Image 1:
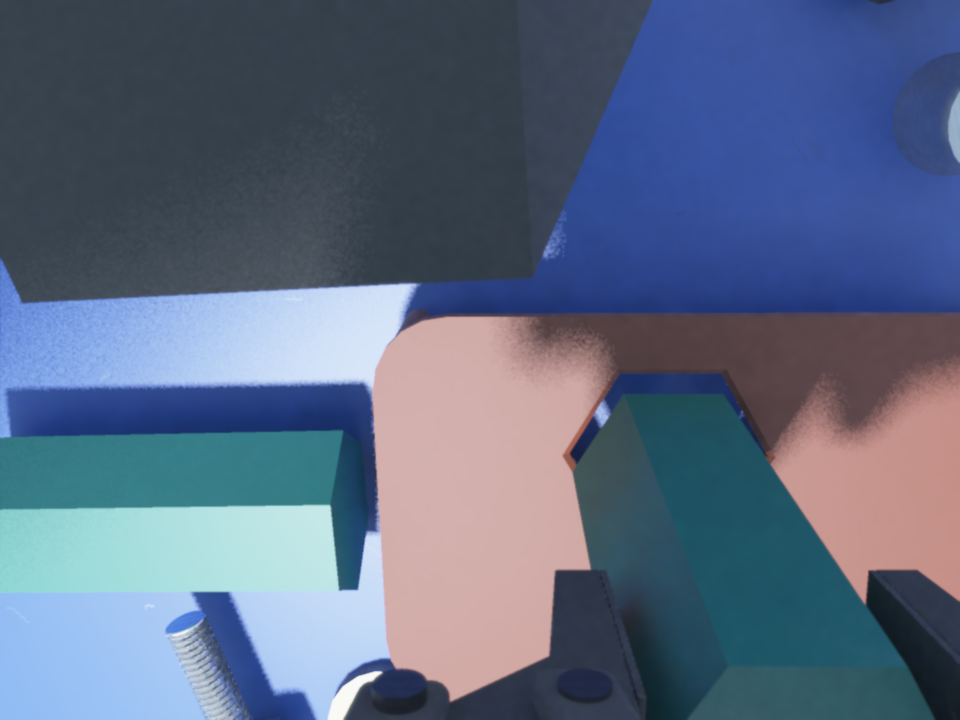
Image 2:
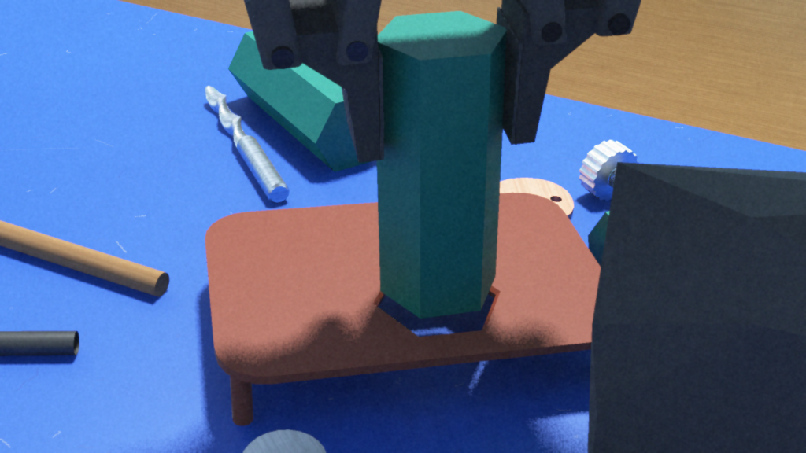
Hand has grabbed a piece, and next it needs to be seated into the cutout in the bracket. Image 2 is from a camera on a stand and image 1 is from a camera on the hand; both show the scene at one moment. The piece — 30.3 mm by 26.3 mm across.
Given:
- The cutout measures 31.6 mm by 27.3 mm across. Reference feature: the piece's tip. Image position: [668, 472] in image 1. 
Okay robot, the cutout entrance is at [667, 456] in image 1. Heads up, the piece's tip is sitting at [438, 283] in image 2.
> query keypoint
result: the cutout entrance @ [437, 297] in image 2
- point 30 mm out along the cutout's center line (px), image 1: [695, 545]
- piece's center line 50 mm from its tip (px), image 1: [751, 669]
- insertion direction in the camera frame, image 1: [0.07, -0.29, 0.96]
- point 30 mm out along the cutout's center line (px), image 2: [446, 198]
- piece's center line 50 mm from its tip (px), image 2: [440, 106]
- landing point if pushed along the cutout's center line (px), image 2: [437, 294]
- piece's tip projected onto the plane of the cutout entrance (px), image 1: [665, 463]
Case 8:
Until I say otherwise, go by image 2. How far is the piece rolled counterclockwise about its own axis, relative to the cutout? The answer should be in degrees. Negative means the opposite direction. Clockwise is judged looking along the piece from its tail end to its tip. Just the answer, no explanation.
-0.9
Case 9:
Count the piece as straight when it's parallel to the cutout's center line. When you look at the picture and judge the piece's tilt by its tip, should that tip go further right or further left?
The tip should go further left.
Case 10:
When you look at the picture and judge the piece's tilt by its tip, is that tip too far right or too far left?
The tip is too far right.
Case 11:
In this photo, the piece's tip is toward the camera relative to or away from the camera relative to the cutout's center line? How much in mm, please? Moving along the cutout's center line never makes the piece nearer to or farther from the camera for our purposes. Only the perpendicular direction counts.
away, 1.2 mm
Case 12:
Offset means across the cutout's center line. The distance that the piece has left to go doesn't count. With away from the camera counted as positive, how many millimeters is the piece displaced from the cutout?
1.2 mm
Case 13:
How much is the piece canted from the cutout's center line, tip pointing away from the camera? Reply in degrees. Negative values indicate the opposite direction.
-0.4
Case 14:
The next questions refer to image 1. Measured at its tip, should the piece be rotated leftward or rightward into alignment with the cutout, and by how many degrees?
Rightward, 2.6°
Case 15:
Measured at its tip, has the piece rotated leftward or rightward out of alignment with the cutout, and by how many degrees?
Leftward, 2.6°
